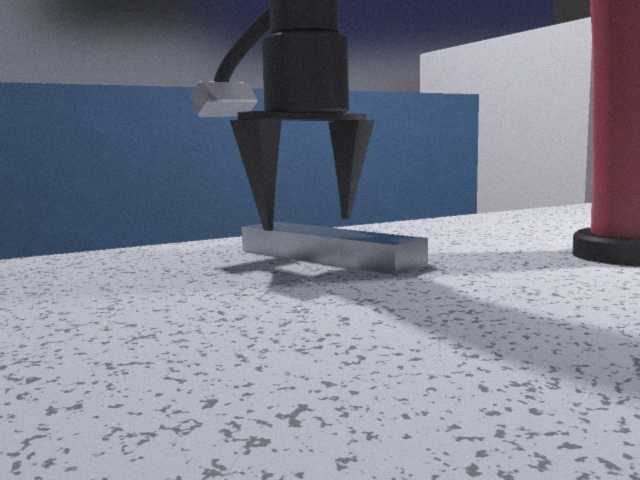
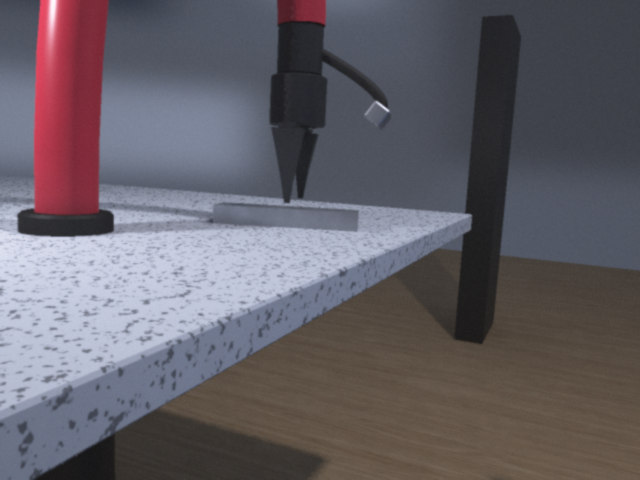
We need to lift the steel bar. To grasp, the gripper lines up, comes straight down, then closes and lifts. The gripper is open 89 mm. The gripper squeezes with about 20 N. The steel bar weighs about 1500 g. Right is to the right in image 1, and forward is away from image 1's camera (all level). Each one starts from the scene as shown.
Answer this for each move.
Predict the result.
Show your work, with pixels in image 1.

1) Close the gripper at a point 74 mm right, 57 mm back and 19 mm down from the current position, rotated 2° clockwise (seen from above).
Open fingertips: (365, 264) and (438, 248)
Their height above the table: 12 mm
Way in: clear.
The fingers overlap it by 11 mm from their tips.
Width at the pads: 44 mm
Once gripped, the pads press on it head-on.
Weight: about 1500 g
Center of mass: (327, 244), 89 mm horizontally from the middle of where it's gripped
That's more twist than the pads can resist.
Answer: It swings in the fingers, since they grip too far from its center of mass.

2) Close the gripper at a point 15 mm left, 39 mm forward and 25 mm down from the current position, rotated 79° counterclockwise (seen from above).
Open fingertips: (271, 239) and (321, 251)
Their height above the table: 6 mm
Way in: a finger hits the steel bar at (268, 223).
Answer: A finger hits the steel bar on the way in.

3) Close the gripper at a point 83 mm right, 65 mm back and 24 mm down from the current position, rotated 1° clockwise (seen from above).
Open fingertips: (378, 273) and (449, 256)
Their height above the table: 7 mm
Way in: clear.
Between the pads: nothing. They close 5 mm to the side of it.
Answer: The fingers miss it, and close on air.

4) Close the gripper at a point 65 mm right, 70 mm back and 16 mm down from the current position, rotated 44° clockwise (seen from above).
Open fingertips: (335, 257) and (452, 254)
Their height above the table: 15 mm
Way in: clear.
The fingers overlap it by 8 mm from their tips.
They meet a corner or a slope.
That's too steep for friction to hold.
Answer: It slips out as the fingers close.

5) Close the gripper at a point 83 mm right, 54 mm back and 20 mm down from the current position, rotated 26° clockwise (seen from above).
Open fingertips: (362, 261) and (463, 252)
Their height above the table: 11 mm
Way in: clear.
The fingers overlap it by 12 mm from their tips.
They meet a corner or a slope.
That's too steep for friction to hold.
Answer: It slips out as the fingers close.
